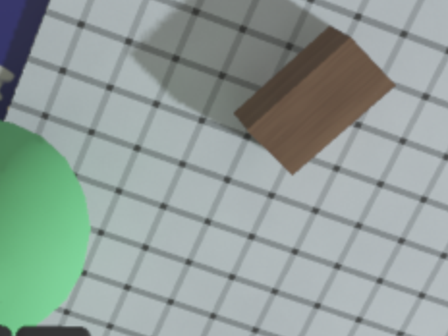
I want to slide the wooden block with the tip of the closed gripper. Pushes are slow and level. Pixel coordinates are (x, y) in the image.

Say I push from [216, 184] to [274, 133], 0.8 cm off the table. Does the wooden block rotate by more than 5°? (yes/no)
no
